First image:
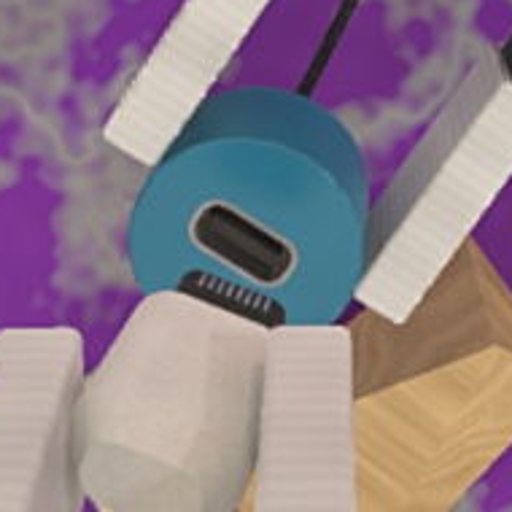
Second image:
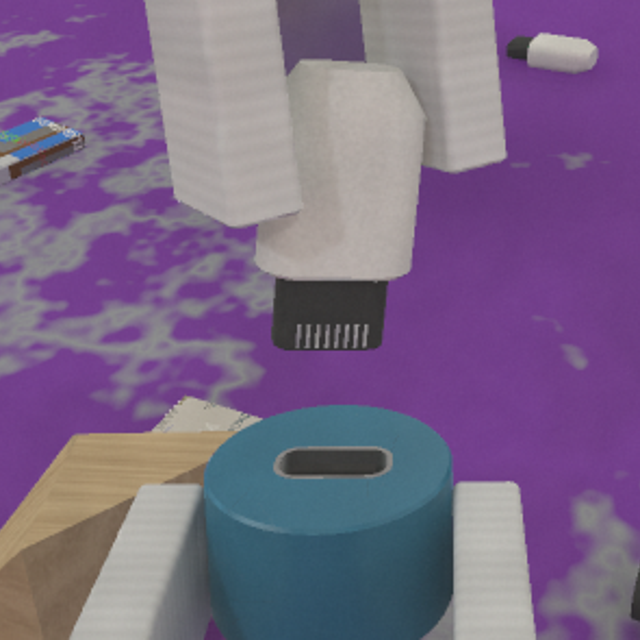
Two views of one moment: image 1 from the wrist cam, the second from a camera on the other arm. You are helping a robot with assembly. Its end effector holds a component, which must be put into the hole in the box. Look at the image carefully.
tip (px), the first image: [231, 306]
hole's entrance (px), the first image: [242, 243]
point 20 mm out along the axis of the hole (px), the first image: [222, 316]
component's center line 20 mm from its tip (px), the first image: [190, 386]
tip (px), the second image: [326, 340]
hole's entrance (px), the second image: [333, 462]
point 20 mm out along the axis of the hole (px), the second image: [329, 334]
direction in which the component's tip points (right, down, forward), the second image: [-0.10, 0.98, 0.18]
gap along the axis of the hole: 19.8 mm
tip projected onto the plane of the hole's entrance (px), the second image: [330, 469]
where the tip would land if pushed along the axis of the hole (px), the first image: [250, 235]
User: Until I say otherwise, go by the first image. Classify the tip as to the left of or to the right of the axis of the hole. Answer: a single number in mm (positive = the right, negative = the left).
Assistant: 0.8
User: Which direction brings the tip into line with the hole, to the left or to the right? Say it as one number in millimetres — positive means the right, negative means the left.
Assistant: -0.8
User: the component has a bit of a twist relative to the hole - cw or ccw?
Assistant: ccw
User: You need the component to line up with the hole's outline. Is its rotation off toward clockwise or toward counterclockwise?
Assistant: It's off toward counterclockwise.
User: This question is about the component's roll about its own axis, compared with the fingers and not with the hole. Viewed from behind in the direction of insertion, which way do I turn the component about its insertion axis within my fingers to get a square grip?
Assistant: Anticlockwise
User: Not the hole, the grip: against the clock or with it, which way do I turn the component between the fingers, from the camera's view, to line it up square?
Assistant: against
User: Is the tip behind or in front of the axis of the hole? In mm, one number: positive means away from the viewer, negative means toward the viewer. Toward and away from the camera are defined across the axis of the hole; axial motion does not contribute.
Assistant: -1.8
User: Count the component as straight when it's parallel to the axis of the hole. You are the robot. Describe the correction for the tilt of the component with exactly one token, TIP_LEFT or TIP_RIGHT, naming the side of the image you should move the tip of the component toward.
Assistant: TIP_LEFT
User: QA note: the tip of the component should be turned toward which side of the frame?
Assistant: Left
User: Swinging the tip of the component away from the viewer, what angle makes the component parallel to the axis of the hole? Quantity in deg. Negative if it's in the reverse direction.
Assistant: -2
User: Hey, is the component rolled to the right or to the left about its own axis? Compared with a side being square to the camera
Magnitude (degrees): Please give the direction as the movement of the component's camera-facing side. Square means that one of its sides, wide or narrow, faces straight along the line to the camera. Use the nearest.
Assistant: 7° left
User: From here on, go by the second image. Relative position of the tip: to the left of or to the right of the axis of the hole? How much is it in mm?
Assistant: 0.5 mm left
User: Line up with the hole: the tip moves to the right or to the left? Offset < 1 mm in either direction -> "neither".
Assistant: neither
